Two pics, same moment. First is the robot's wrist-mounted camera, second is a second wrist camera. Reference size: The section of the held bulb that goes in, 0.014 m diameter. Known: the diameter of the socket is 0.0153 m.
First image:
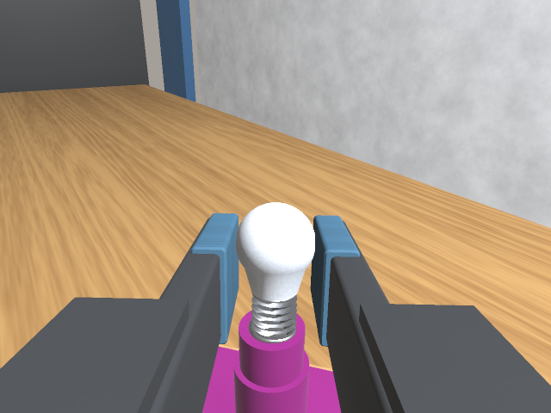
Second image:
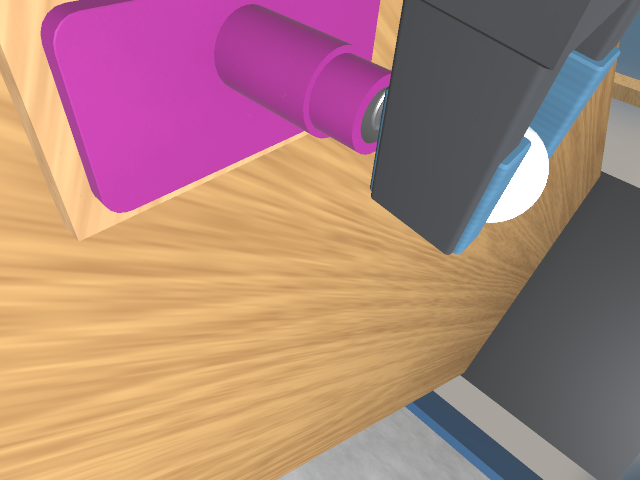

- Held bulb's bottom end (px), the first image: [273, 331]
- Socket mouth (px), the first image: [271, 326]
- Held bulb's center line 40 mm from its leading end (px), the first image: [276, 205]
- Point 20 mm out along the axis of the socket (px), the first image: [272, 274]
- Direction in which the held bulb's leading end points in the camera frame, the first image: [-0.02, 0.97, 0.25]
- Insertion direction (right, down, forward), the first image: [-0.01, 0.92, 0.40]
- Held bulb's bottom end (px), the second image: [388, 103]
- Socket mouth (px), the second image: [380, 115]
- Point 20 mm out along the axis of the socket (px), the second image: [446, 149]
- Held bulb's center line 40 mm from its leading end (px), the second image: [534, 199]
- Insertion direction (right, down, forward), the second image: [-0.71, -0.52, 0.47]
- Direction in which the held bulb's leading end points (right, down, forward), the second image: [-0.72, -0.61, 0.34]
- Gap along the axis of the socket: 3.1 mm
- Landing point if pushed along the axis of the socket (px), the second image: [378, 98]
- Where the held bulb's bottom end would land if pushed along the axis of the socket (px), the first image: [273, 339]

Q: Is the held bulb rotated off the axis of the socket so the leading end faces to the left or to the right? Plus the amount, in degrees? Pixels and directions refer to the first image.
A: 0 deg

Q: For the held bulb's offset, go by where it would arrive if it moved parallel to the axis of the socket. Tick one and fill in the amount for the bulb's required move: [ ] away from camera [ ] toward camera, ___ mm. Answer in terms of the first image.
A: Away from camera, 5.8 mm

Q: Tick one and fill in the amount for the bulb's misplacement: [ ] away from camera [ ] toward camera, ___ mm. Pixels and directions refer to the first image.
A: Toward camera, 5.8 mm

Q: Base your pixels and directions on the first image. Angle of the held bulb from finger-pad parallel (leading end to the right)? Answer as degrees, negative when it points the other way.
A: 0

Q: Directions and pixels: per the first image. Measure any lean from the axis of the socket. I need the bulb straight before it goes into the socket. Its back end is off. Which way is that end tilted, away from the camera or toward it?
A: Away from the camera.
